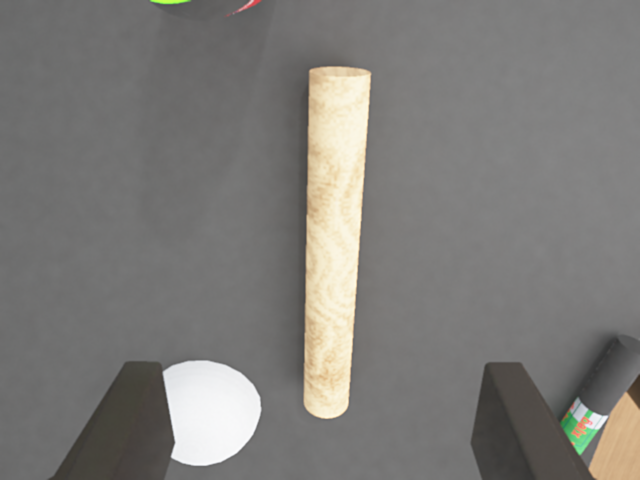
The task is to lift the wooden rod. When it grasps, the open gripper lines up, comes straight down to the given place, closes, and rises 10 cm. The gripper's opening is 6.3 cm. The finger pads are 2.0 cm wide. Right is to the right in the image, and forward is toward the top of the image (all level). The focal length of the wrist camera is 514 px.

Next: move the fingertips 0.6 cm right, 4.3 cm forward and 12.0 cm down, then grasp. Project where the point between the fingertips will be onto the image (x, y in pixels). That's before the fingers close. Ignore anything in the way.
[340, 84]

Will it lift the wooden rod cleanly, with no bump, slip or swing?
Yes.
